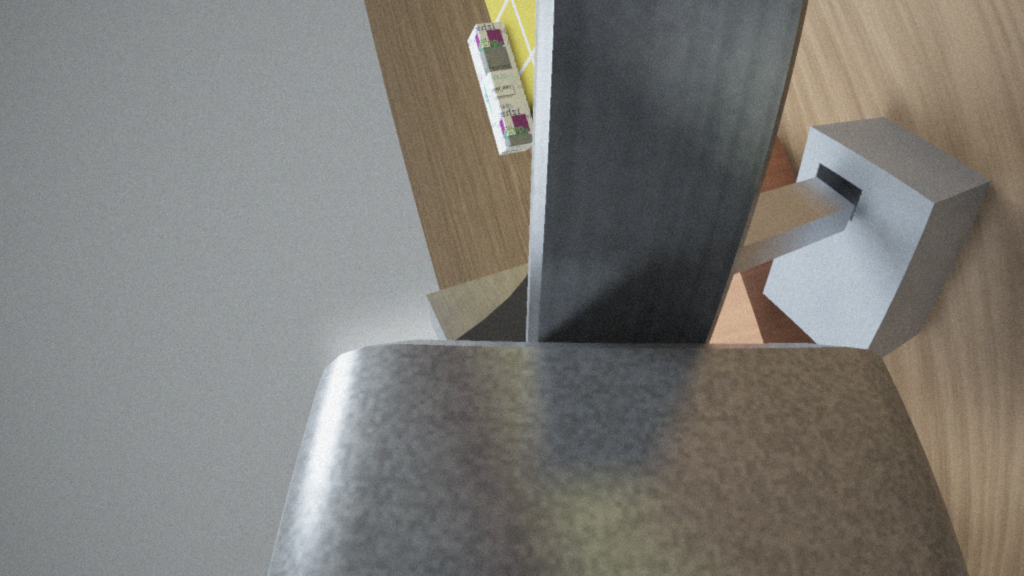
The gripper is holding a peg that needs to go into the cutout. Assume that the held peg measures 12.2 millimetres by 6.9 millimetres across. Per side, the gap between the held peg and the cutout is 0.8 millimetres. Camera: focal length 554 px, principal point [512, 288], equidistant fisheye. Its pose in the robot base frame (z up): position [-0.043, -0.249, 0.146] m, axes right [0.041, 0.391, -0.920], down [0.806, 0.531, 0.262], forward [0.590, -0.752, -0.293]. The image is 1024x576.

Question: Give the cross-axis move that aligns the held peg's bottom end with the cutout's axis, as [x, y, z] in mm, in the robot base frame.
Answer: [-0.2, -3.3, 0.0]
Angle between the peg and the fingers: 65°
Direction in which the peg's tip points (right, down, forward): [0.92, -0.29, 0.27]
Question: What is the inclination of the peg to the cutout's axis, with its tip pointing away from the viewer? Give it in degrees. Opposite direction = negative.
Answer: -1
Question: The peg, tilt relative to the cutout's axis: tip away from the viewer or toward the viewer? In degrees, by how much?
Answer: Toward, 1°
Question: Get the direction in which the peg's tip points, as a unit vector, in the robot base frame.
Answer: [-0.04, 0.00, -1.00]
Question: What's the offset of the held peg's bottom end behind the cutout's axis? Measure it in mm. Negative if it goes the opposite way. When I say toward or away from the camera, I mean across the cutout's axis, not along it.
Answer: -2.4
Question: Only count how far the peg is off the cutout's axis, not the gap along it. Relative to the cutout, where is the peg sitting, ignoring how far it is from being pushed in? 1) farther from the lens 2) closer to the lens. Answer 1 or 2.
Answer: 2
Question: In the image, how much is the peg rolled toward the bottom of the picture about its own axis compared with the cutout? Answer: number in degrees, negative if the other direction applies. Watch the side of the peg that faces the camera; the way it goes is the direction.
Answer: 3
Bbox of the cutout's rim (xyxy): [811, 163, 861, 221]
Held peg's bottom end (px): [830, 203]
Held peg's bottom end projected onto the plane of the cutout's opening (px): [845, 198]
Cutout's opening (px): [835, 191]
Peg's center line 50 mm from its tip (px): [660, 261]
